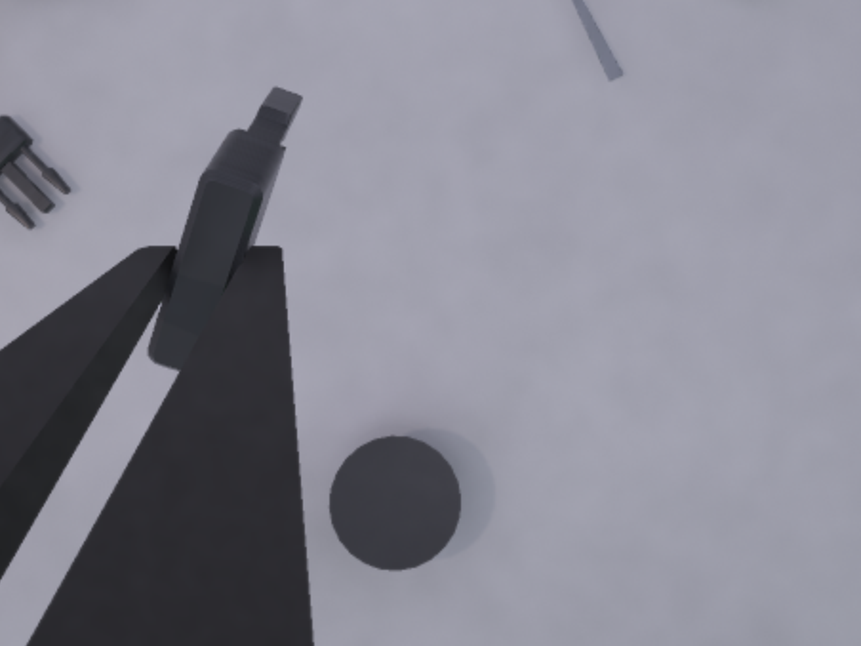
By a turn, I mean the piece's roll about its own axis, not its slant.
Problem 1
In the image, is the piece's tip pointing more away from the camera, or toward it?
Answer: Away

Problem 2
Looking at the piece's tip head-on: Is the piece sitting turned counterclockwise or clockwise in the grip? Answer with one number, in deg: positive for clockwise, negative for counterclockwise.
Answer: -21

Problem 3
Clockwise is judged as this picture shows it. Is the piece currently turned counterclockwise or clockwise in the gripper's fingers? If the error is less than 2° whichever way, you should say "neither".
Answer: Clockwise
